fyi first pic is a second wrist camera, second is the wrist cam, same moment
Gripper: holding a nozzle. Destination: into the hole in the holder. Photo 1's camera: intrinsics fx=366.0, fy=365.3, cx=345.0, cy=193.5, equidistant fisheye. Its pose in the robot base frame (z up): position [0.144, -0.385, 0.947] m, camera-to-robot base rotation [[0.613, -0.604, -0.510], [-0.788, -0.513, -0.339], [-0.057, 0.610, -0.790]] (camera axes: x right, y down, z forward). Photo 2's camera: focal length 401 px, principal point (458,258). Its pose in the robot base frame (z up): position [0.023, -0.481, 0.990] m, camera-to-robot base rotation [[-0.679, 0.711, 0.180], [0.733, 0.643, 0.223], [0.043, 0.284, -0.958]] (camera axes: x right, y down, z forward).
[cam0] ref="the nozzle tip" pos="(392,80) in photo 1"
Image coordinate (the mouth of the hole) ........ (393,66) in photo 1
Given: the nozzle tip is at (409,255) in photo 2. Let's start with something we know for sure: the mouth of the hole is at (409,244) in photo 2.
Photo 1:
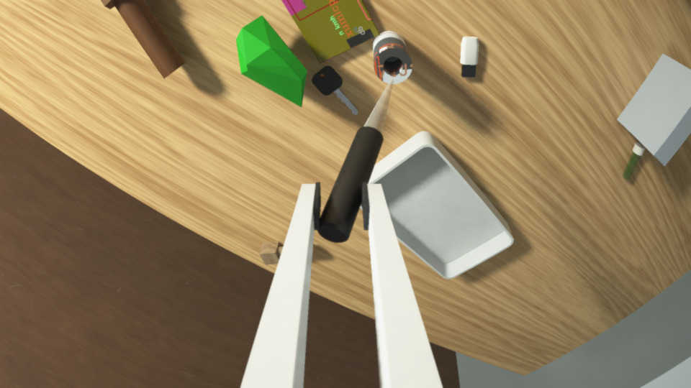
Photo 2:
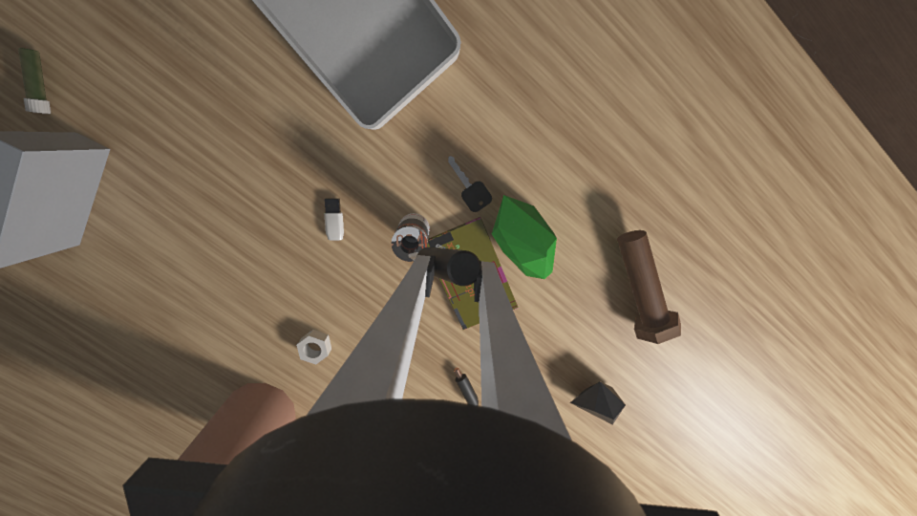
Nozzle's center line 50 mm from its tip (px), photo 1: (372,131)
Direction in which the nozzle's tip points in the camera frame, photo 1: [0.30, -0.76, 0.58]
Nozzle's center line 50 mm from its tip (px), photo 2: (426,259)
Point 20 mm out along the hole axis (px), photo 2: (407,251)
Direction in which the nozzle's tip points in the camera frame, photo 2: [-0.31, -0.05, 0.95]
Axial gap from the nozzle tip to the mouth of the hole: 29.3 mm
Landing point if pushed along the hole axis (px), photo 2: (412,244)
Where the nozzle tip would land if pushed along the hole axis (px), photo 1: (389,66)

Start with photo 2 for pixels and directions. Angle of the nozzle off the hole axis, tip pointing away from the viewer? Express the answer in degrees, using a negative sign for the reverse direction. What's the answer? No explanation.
17.1

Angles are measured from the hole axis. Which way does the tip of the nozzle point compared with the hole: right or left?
Left

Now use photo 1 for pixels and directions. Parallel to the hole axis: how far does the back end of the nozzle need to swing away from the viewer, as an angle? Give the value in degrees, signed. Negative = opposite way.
-11.0

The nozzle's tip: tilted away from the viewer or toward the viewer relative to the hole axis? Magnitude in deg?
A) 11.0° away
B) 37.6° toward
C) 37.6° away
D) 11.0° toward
D
